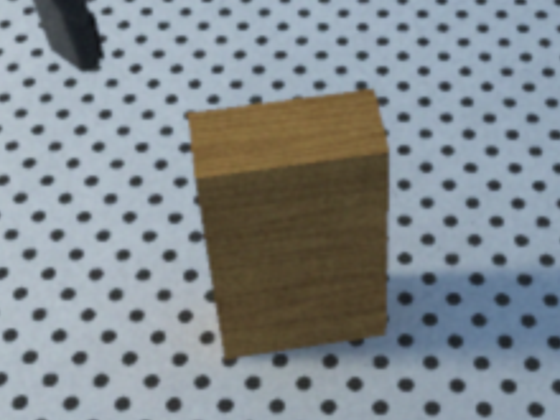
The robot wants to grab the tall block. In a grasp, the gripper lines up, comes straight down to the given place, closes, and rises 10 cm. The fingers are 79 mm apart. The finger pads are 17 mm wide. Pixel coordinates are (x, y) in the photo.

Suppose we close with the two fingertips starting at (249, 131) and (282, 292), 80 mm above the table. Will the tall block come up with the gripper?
Yes
